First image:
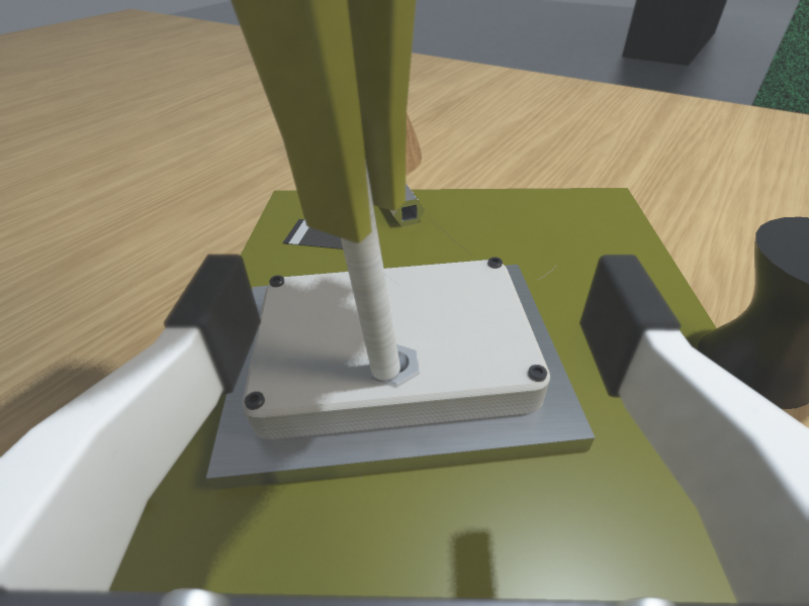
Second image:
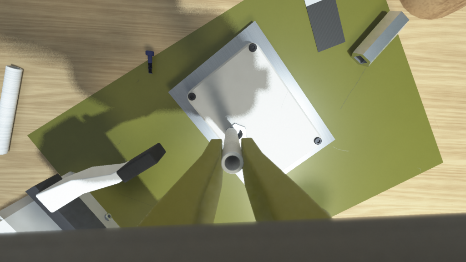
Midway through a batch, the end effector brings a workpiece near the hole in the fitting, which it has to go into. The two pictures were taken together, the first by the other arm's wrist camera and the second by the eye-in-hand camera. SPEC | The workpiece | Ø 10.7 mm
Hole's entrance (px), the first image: [394, 362]
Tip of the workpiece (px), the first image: [385, 368]
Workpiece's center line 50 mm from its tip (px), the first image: [363, 258]
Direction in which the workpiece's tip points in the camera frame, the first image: [0.10, 0.76, 0.64]
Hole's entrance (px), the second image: [236, 134]
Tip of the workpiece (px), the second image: [231, 133]
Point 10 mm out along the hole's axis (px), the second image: [237, 136]
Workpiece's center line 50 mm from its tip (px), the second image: [231, 145]
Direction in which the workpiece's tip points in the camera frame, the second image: [-0.01, -0.14, 0.99]
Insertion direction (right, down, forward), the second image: [-0.02, -0.22, 0.98]
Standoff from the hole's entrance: 0.6 mm
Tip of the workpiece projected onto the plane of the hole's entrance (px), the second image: [231, 133]
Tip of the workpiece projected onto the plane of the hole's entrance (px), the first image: [385, 369]

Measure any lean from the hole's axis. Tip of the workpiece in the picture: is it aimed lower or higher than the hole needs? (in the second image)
lower

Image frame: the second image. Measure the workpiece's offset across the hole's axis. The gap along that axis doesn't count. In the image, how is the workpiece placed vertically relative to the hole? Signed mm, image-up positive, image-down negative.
+0.8 mm

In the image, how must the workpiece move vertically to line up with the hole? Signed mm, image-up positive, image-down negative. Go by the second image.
-0.8 mm

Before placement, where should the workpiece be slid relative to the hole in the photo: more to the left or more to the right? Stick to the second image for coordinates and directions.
It should be slid more to the right.

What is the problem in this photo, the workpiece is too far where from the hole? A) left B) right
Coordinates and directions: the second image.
A
